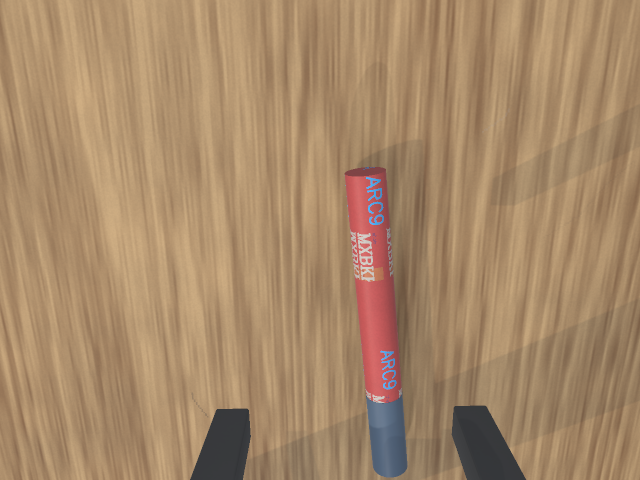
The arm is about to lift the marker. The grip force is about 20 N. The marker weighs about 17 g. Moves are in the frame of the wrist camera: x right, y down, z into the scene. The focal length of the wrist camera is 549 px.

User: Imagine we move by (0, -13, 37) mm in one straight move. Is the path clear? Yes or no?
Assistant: Yes
